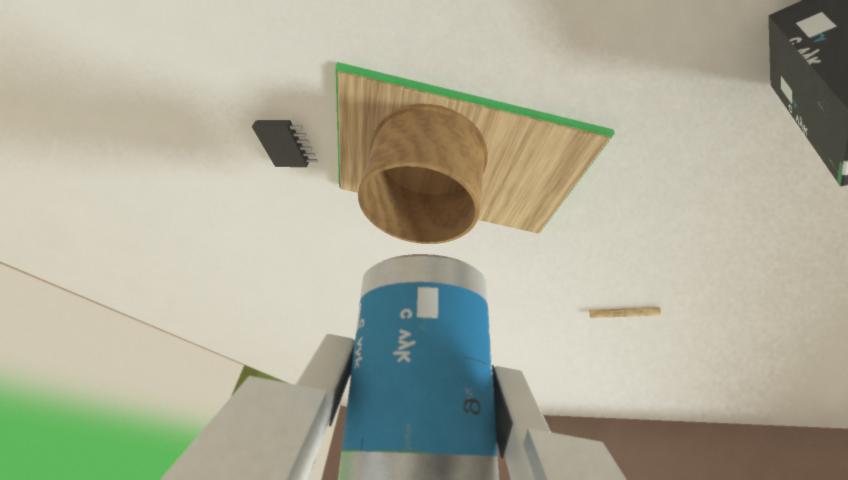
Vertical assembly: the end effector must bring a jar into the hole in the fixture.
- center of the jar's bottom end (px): (424, 280)
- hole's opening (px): (418, 208)
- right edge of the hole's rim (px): (473, 219)
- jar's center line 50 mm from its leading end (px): (420, 399)
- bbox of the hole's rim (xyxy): [362, 166, 474, 242]
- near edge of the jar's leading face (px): (431, 254)
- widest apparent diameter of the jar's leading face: 113 px
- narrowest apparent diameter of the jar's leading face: 47 px
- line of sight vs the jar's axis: 66 degrees
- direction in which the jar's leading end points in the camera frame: [0.03, -0.86, 0.50]
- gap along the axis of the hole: 40 mm
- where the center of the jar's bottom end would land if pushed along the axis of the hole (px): (435, 213)
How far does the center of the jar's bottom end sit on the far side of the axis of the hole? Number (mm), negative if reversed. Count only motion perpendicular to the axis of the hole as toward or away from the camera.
1
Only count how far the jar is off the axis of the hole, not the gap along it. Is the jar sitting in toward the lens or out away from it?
out
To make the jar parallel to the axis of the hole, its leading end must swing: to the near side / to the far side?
far side
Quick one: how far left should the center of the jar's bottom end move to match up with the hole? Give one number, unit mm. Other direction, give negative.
9
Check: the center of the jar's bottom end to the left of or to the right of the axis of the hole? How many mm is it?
right, 9 mm
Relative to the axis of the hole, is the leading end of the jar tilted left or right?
left
